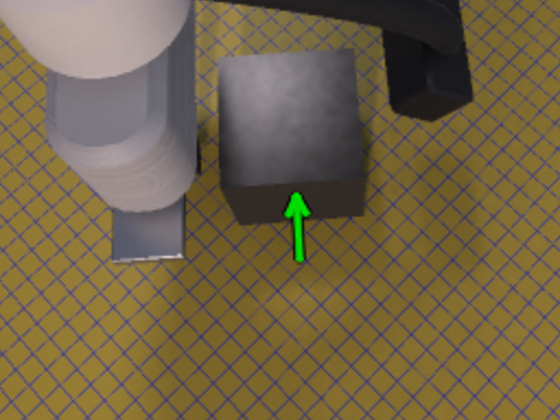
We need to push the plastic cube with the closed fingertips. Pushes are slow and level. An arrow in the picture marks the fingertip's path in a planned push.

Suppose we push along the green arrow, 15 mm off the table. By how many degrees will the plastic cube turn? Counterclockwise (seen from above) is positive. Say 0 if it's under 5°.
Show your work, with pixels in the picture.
The push goes from (299, 258) to (296, 196).
In the picture, it goes mostly up.
The center of mass is at (294, 140). Projected to the push's height, it's at (296, 151).
The push's line passes through the center of mass.
Pushing up, through the center of mass, slides it with almost no turn.
Answer: 0
